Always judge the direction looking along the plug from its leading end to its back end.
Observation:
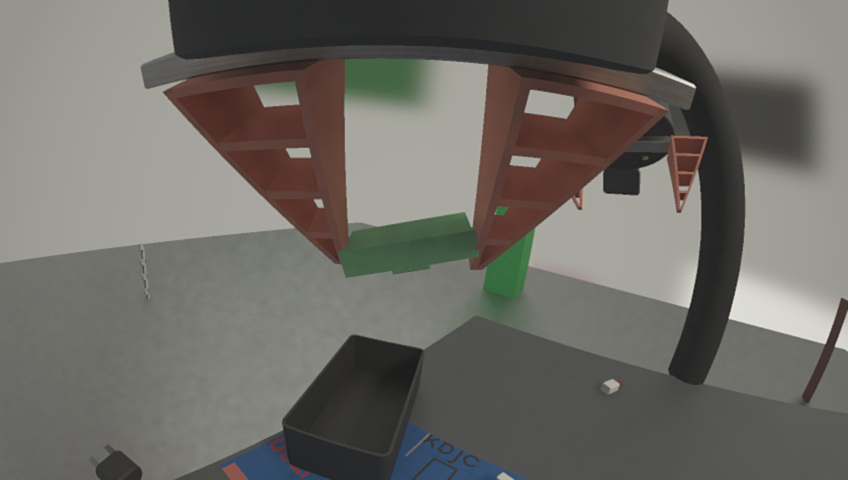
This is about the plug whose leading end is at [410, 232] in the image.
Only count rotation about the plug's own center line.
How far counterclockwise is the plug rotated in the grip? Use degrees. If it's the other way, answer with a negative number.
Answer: -12.7

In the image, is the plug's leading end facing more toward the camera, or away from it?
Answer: Away

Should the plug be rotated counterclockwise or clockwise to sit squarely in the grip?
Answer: Counterclockwise
